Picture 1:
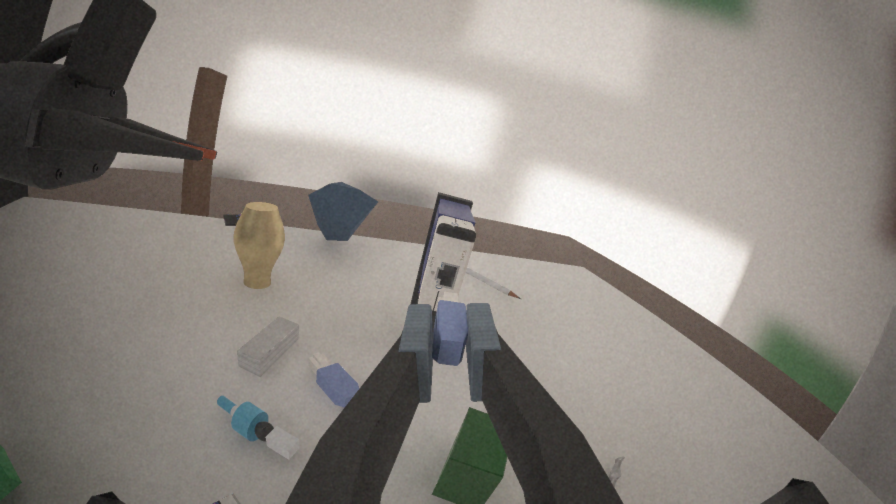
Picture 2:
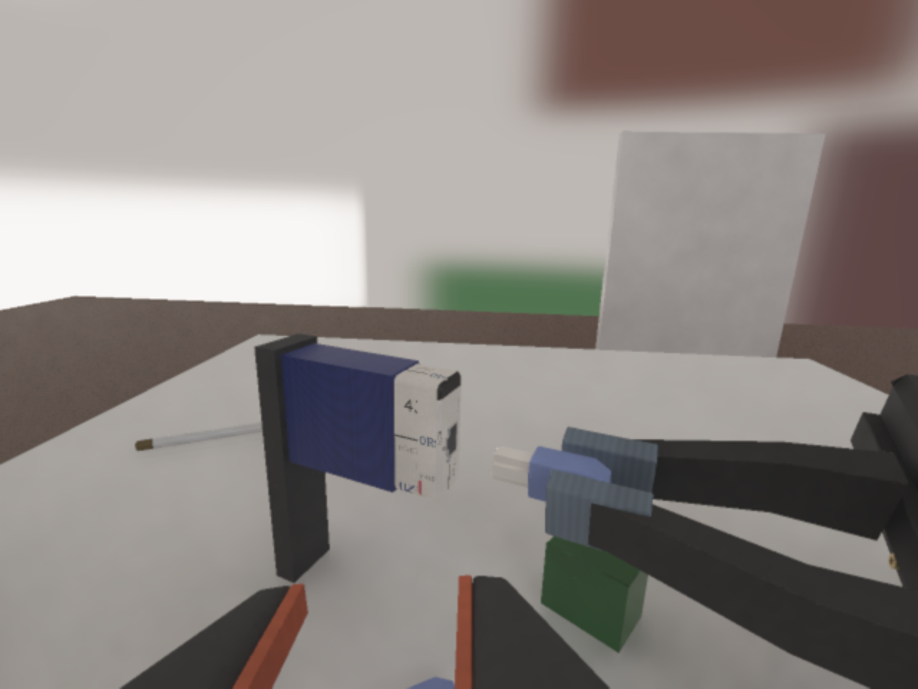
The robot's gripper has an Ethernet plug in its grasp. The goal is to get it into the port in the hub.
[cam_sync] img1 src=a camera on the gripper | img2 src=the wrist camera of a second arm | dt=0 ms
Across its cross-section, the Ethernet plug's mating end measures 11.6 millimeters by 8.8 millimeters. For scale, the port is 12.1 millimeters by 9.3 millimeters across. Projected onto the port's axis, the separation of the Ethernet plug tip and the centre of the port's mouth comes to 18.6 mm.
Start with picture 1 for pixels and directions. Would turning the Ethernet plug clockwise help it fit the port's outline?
Yes.

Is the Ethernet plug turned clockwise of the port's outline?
No.

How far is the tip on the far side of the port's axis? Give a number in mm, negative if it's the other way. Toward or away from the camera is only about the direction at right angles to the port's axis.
7

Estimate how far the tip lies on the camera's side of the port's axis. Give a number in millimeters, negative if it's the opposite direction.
-7

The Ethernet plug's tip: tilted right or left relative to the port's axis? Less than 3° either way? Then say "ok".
ok

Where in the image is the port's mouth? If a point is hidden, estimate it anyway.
(448, 276)

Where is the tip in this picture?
(449, 302)

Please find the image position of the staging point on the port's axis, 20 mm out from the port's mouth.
(448, 291)

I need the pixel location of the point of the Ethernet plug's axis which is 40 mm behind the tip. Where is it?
(449, 348)

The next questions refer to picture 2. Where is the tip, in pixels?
(496, 461)

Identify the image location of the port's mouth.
(452, 439)

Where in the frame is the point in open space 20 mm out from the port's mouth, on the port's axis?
(498, 450)

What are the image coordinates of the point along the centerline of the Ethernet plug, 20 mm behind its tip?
(545, 474)

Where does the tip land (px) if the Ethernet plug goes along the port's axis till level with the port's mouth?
(454, 451)

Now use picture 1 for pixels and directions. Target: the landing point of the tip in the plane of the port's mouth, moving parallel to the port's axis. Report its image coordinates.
(448, 287)
